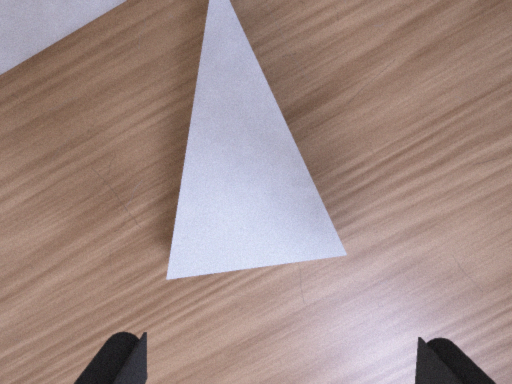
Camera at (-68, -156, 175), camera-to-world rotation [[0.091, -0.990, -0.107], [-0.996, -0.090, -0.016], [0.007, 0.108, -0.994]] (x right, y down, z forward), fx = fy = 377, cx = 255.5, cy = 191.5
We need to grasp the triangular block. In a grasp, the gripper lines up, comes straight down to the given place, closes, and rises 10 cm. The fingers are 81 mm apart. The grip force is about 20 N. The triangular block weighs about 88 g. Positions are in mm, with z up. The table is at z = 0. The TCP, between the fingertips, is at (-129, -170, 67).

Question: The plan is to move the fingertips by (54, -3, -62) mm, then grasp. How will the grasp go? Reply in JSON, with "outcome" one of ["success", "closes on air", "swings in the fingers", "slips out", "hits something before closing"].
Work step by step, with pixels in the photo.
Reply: Open fingertips: (199, 168) and (378, 172)
Their height above the table: 5 mm
Way in: a finger hits the triangular block at (181, 183).
Answer: {"outcome": "hits something before closing"}

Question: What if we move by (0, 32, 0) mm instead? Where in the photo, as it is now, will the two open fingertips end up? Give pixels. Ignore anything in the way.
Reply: (40, 346) and (311, 351)

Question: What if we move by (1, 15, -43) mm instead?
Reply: (140, 294) and (336, 298)

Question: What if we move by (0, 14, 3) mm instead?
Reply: (95, 356) and (372, 361)
